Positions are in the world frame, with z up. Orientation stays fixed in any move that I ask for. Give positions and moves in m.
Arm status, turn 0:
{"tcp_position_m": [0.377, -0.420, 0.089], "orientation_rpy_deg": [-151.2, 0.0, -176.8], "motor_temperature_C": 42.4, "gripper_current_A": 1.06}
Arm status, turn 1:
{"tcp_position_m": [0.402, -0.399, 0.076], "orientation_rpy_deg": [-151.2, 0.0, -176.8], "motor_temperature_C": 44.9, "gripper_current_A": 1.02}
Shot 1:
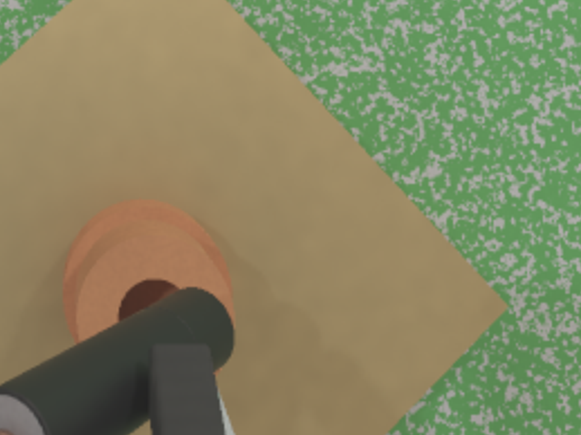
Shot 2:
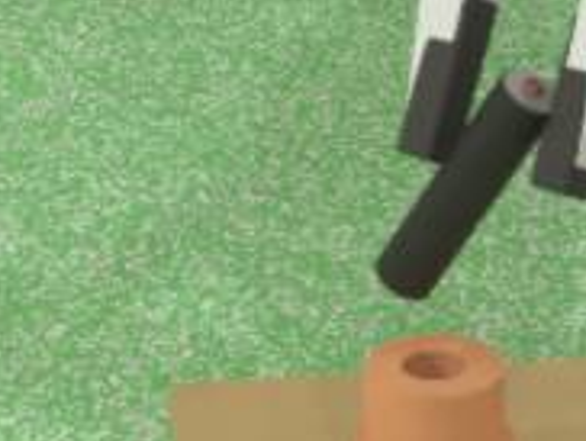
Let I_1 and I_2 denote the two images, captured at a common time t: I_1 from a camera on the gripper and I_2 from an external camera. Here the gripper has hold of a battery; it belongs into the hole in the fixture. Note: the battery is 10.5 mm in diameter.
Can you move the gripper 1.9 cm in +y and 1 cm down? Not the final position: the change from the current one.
[0.000, 0.019, -0.010]
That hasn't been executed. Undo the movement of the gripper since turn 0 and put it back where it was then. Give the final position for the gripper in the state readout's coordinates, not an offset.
[0.377, -0.420, 0.089]
